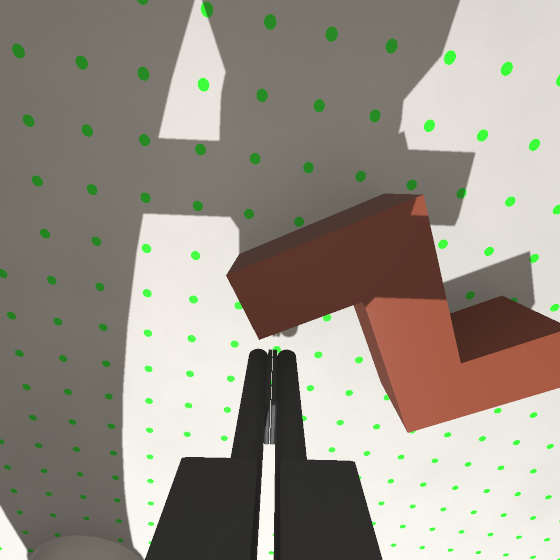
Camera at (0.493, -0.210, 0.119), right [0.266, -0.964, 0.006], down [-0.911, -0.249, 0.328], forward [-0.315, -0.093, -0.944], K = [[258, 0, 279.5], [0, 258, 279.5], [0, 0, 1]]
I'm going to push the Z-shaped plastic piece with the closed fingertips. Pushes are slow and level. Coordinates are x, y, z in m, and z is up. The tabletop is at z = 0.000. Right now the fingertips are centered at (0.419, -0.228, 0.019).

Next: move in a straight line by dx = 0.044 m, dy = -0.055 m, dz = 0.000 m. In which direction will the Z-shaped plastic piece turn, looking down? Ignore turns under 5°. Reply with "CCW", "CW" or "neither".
neither

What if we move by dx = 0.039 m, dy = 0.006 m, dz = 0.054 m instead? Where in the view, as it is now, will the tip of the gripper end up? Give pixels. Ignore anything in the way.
(287, 375)
